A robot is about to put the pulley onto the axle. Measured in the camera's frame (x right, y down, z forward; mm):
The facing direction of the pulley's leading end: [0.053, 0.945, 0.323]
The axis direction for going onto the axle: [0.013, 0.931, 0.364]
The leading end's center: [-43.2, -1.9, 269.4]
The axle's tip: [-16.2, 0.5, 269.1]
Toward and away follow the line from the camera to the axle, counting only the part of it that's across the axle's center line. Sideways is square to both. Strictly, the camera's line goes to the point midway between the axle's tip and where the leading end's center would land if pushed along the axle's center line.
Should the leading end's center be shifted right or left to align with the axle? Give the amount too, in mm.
right, 26.6 mm
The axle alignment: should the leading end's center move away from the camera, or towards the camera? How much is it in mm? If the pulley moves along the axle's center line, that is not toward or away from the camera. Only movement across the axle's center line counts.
towards, 4.5 mm
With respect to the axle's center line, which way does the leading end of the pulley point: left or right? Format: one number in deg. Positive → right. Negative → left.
2
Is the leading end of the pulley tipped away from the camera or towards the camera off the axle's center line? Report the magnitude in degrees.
towards, 3 degrees
